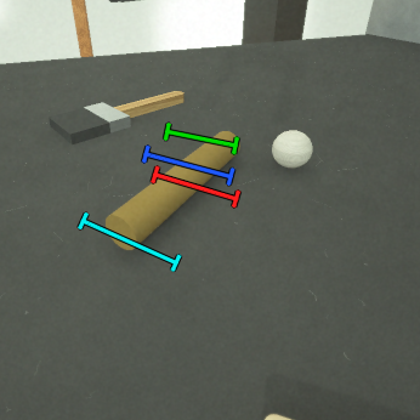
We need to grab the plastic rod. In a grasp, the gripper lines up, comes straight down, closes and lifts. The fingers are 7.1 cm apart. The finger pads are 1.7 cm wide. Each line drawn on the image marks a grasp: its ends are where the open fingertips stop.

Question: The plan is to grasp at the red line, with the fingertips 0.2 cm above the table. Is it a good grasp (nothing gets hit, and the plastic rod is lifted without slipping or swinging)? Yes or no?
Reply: Yes
